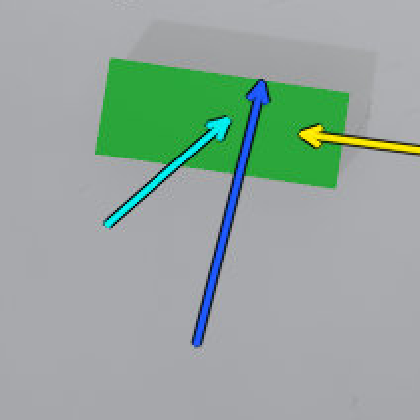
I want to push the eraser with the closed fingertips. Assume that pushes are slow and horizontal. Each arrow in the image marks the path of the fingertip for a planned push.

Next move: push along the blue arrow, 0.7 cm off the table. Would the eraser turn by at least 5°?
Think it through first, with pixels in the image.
The push goes from [196, 343] to [261, 83].
In the image, it goes mostly up.
The center of mass is at [224, 123].
The push's line passes right of the center of mass.
Pushing up, right of the center of mass, turns it counterclockwise.
Answer: Yes.
